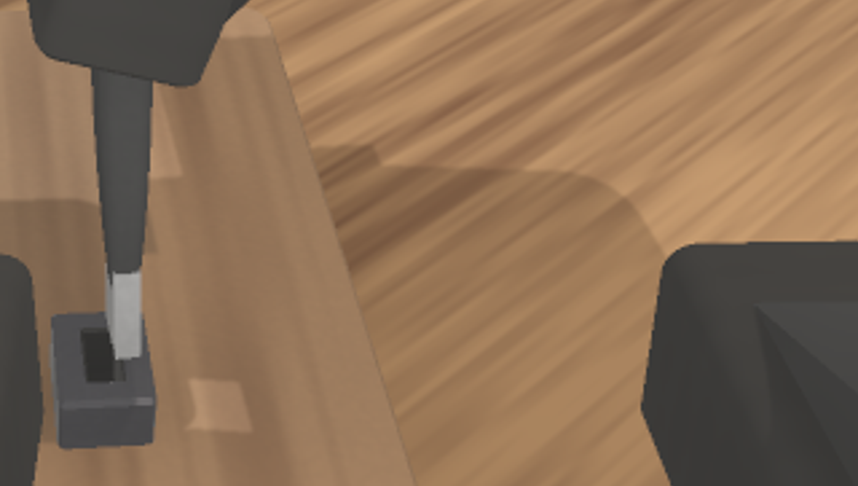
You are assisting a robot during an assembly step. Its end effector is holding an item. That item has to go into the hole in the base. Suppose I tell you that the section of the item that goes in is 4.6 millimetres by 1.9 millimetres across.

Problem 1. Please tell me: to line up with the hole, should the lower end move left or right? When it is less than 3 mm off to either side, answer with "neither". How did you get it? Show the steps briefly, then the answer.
Lower end at [123, 340], hole at [102, 354]
Gap along the axis ≈ 1.2 mm
Pushed straight in, it lands at [122, 352]
Its miss has a component of 20.1 px right
Scale that way ≈ 13.45 px/mm
Offset = 20.1 / 13.45 = 1.5 mm
Answer: neither

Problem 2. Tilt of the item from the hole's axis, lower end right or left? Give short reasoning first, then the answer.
Lower end at [123, 340]
20 mm back along its center line: [121, 105]
If it were straight, that would be at [136, 123]
The difference has a component of 15.6 px left
At about 15.09 px/mm, that's 15.6 / 15.09 = 1.0 mm
Its tail end leans asin(1.0 / 20) = 3° that way, so its lower end points right
Answer: Right

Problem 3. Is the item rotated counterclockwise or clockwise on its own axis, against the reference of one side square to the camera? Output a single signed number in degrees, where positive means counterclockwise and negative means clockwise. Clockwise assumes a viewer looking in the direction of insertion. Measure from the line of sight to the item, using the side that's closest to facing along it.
+8

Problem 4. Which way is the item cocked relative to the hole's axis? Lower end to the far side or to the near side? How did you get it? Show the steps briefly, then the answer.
Lower end at [123, 340]
20 mm back along its center line: [121, 105]
If it were straight, that would be at [136, 123]
The difference has a component of 19.8 px to the far side
At about 8.99 px/mm, that's 19.8 / 8.99 = 2.2 mm
Its tail end leans asin(2.2 / 20) = 6° that way, so its lower end points to the near side
Answer: Near side

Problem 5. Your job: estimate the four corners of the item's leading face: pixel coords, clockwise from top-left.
[108, 324], [131, 322], [139, 357], [115, 359]

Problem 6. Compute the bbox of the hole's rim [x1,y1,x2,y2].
[83, 329, 122, 380]

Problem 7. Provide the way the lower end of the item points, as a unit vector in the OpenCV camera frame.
[-0.01, 0.84, 0.54]
